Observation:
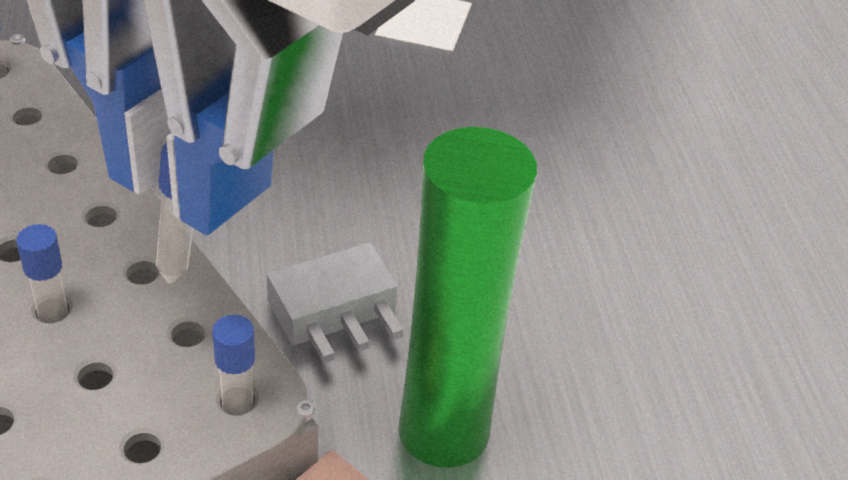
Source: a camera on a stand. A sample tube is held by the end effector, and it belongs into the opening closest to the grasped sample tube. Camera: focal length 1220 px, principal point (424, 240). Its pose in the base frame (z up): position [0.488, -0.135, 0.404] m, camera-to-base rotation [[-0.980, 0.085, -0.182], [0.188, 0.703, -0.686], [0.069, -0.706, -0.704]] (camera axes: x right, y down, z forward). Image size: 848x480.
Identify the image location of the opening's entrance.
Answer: (187, 331)
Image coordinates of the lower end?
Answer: (170, 280)
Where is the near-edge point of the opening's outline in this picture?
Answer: (189, 344)
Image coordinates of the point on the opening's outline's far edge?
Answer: (186, 319)
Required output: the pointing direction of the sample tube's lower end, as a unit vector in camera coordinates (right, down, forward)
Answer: [-0.22, 0.61, 0.76]
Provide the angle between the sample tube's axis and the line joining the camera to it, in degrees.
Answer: 35.9
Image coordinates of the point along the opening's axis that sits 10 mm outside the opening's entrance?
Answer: (185, 309)
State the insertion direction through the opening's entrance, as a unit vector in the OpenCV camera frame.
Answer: [-0.07, 0.71, 0.70]
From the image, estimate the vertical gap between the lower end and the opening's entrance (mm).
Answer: 25.9
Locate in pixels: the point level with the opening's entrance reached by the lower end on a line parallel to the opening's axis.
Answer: (177, 341)
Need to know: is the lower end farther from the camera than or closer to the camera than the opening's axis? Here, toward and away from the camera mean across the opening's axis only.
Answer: closer
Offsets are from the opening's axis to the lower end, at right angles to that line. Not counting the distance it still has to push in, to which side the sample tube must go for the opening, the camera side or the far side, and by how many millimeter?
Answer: To the far side, 3.1 mm.
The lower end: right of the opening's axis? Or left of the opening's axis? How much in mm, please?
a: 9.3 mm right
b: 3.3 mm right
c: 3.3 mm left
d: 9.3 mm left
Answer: c
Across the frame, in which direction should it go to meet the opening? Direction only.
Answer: right
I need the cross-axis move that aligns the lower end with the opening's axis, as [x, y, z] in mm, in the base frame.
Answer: [-3.2, -3.2, 0.0]
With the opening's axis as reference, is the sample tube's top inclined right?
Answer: yes
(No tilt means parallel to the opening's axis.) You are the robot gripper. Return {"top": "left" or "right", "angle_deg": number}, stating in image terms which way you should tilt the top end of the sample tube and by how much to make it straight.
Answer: {"top": "left", "angle_deg": 7.2}
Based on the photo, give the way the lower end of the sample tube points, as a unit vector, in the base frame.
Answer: [0.13, -0.14, -0.98]
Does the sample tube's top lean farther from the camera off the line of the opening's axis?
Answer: no
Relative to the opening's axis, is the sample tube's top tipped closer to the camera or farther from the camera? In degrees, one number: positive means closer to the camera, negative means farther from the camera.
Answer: 8.1
